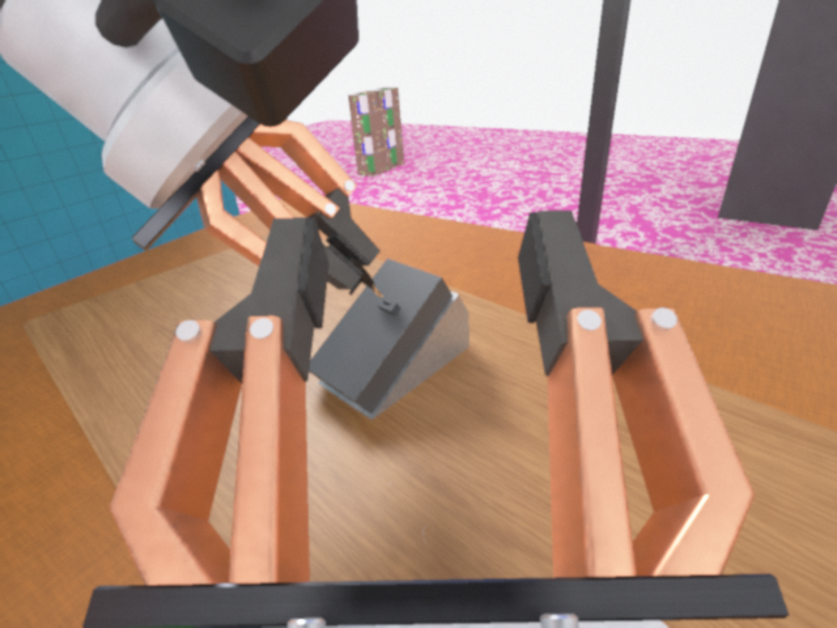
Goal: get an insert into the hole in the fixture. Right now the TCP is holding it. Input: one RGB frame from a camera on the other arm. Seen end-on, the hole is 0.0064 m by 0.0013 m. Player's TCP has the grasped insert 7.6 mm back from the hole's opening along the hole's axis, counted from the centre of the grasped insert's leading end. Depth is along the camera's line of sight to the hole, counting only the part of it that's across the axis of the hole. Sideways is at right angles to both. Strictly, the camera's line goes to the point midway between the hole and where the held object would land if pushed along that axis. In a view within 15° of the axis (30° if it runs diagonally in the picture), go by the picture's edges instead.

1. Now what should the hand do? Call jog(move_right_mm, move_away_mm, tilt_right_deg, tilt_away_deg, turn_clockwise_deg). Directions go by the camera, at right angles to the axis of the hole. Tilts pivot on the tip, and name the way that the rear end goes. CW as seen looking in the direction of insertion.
jog(0.2, 0.0, 0, -1, 0)
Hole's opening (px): (386, 303)
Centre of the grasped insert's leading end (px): (379, 296)
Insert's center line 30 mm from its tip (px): (351, 262)
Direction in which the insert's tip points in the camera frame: [0.40, 0.53, 0.74]
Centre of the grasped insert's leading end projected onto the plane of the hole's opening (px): (386, 303)
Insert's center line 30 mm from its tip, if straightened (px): (352, 262)
